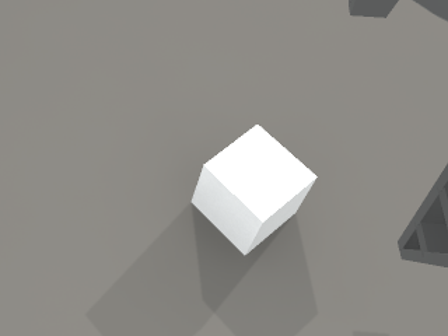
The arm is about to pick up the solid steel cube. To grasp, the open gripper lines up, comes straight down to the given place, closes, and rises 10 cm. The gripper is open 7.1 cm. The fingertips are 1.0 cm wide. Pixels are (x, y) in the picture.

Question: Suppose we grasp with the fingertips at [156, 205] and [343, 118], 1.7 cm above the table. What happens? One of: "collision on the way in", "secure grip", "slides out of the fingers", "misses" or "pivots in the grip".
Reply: secure grip
